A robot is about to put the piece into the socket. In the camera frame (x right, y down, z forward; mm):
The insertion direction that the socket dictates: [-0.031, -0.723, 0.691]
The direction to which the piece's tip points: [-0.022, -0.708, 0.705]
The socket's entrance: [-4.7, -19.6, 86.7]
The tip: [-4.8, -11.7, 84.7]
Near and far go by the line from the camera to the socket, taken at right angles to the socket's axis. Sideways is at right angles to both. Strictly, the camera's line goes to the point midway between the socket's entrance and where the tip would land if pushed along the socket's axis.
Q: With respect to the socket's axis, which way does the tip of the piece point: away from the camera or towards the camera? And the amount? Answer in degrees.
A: 1° away
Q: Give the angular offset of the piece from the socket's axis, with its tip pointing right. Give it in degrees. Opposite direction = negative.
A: 1
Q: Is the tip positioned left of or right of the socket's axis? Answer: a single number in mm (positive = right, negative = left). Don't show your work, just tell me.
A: 0
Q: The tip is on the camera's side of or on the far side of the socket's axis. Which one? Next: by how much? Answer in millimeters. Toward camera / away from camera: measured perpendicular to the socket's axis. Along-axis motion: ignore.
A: 4 mm to the far side
